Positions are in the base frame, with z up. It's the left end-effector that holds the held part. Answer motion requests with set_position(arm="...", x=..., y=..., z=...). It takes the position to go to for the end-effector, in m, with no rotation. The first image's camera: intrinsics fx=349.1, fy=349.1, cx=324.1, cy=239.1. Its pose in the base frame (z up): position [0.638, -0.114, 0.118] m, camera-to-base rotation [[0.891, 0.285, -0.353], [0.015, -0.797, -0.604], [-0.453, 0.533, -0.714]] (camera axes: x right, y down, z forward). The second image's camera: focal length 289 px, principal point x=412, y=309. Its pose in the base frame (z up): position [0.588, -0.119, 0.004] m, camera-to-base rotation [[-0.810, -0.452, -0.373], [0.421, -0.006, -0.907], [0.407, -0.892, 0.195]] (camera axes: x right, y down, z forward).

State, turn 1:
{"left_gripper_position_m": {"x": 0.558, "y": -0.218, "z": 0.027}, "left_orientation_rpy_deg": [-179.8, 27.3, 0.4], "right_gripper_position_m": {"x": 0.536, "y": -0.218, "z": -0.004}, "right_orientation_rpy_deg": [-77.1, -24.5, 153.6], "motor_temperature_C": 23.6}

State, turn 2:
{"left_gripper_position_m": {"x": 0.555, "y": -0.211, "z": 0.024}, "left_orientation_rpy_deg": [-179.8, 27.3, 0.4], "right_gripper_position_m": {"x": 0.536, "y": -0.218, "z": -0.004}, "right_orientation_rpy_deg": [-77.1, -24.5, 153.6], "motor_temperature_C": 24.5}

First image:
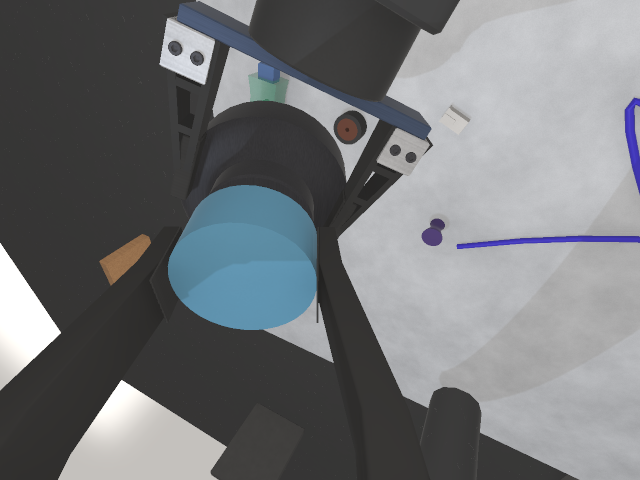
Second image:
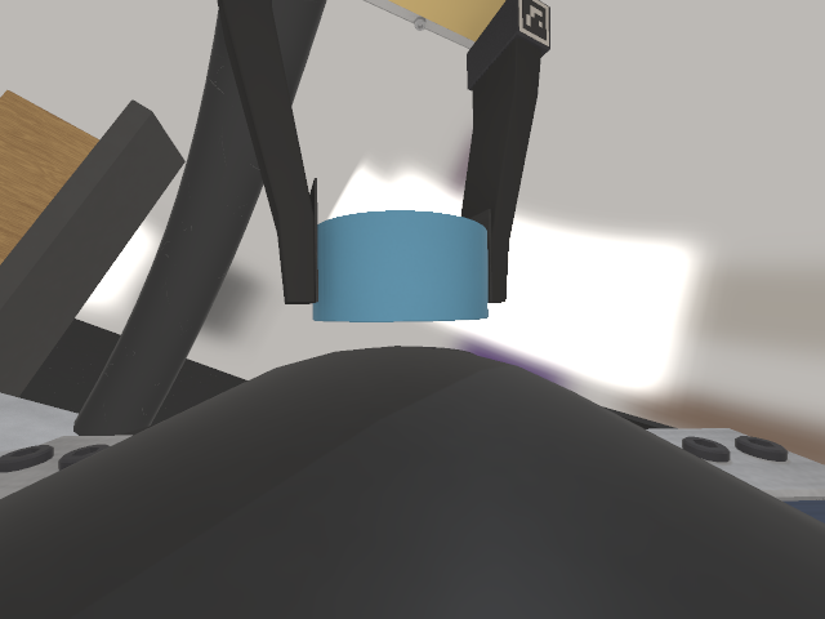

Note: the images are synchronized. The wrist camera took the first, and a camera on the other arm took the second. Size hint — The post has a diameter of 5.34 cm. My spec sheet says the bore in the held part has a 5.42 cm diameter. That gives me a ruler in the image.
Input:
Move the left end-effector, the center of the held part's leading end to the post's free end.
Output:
set_position(arm="left", x=0.549, y=-0.211, z=0.013)
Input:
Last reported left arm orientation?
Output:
[-179.8, 27.3, 0.4]
